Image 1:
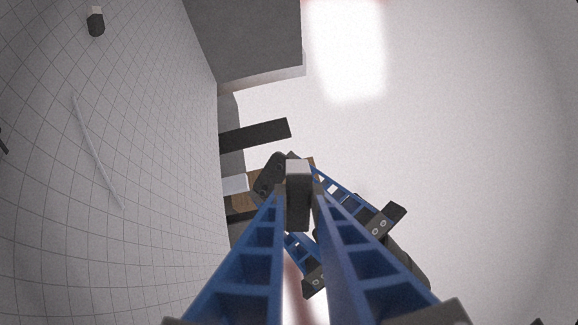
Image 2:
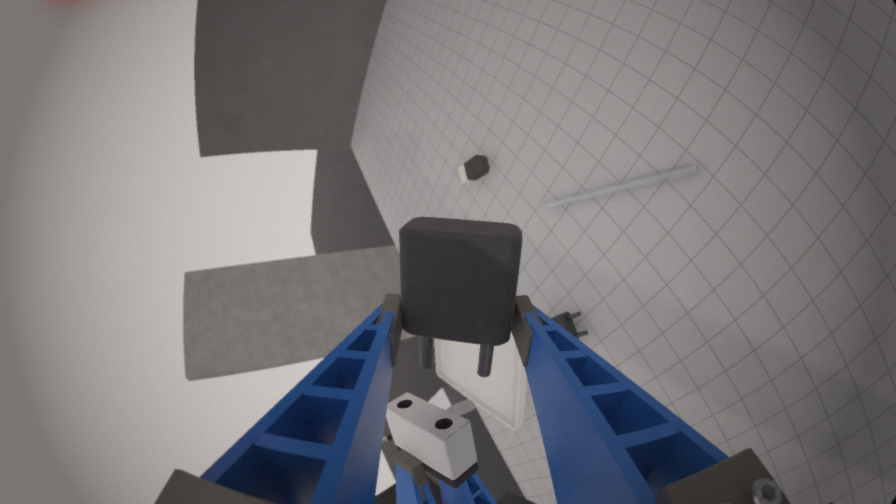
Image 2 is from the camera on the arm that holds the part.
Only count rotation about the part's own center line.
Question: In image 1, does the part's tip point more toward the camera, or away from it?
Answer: Toward
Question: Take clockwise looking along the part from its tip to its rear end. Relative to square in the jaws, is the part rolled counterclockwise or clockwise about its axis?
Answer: Counterclockwise
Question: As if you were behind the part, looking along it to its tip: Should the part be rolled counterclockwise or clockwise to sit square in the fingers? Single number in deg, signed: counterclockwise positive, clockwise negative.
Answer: 13
